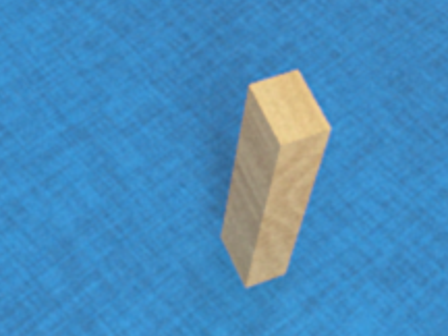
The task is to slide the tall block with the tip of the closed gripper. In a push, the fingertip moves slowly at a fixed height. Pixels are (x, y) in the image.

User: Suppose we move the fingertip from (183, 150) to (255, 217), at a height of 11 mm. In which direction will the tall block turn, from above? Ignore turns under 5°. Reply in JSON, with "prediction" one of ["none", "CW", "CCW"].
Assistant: {"prediction": "CW"}
